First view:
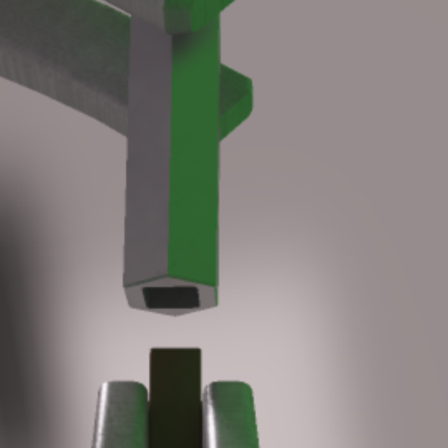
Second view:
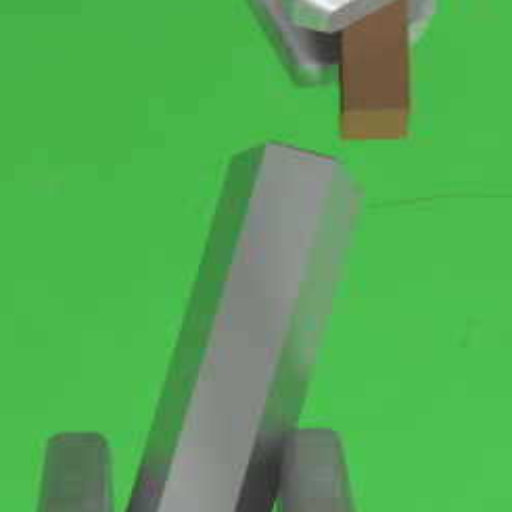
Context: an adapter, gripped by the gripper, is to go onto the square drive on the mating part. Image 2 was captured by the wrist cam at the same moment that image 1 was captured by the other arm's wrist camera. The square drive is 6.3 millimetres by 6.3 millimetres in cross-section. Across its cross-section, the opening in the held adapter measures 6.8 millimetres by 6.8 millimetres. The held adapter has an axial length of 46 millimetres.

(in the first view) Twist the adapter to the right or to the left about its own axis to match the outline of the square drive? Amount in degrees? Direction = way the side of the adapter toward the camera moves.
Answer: 4.0° right
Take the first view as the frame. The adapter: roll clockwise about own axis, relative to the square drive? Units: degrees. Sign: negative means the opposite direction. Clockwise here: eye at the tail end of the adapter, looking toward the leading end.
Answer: 4.0
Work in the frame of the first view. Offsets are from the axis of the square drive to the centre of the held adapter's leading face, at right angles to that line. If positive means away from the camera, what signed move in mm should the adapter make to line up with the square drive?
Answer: +7 mm
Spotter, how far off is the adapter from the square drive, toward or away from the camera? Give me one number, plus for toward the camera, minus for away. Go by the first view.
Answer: +7 mm
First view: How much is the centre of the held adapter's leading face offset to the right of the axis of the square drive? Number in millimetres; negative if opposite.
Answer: -1
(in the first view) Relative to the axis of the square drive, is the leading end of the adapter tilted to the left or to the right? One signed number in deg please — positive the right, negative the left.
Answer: -0.9
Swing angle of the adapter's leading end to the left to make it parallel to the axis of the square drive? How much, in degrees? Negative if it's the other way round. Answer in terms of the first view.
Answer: -0.9
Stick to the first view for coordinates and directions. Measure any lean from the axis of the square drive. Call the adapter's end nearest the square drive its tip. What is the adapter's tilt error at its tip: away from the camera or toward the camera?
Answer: The tip is off by 16.6° away from the camera.
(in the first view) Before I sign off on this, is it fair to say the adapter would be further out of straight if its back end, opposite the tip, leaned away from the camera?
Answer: No
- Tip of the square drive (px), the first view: (175, 363)
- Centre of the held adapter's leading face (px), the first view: (171, 297)
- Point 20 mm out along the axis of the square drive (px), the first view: (175, 242)
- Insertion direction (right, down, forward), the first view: [0.00, 0.86, -0.51]
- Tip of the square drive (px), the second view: (374, 125)
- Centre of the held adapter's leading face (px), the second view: (298, 171)
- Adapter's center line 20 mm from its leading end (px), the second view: (240, 370)
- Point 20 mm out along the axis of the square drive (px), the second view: (379, 329)
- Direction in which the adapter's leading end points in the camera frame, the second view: [0.28, -0.96, 0.10]
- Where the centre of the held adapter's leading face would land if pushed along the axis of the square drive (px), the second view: (298, 125)
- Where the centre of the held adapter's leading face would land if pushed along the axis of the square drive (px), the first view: (171, 327)
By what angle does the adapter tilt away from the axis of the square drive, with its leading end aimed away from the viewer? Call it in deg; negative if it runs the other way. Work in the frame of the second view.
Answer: -0.4
